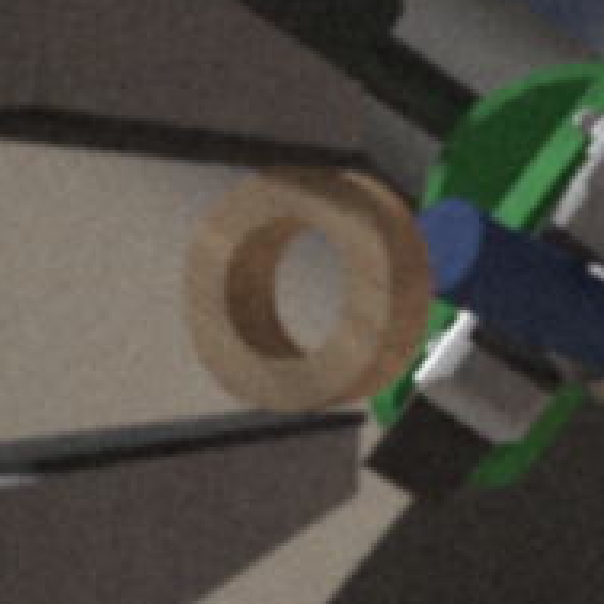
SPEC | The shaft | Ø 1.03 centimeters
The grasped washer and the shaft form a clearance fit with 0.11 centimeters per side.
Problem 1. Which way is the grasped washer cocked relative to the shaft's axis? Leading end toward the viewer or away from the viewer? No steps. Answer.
Away
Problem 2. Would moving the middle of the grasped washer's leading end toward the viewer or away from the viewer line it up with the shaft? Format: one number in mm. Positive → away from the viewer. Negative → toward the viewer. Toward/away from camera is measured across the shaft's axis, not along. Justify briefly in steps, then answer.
Leading end at [332, 288], shaft at [439, 245]
Gap along the axis ≈ 11.3 mm
Pushed straight on, it lands at [419, 324]
Its miss has a component of 18.6 px toward the viewer
Scale that way ≈ 7.2 px/mm
Offset = 18.6 / 7.2 = 2.6 mm
Answer: +2.6
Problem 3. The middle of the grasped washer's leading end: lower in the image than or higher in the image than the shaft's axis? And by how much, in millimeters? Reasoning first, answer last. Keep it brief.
Leading end at [332, 288], shaft at [439, 245]
Gap along the axis ≈ 11.3 mm
Pushed straight on, it lands at [419, 324]
Its miss has a component of 80.5 px toward the bottom of the picture
Scale that way ≈ 10.19 px/mm
Offset = 80.5 / 10.19 = 7.9 mm
Answer: 7.9 mm lower
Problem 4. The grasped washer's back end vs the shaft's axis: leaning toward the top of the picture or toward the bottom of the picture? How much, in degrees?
14° down
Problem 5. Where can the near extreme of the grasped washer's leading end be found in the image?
[429, 325]
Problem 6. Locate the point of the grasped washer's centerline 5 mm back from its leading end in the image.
[293, 288]
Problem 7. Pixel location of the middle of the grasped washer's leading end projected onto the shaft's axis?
[356, 204]
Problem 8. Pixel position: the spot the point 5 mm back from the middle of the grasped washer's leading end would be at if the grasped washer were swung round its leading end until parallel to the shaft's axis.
[289, 270]
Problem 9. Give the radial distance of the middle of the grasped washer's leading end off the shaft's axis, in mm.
8.3
